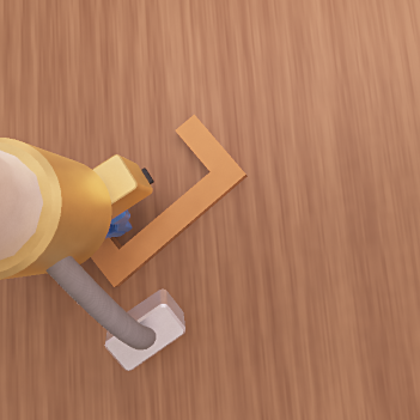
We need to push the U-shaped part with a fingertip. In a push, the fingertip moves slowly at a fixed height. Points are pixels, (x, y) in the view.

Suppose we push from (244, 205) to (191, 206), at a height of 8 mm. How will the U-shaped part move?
It slides, and turns counterclockwise by about 10° (seen from above).
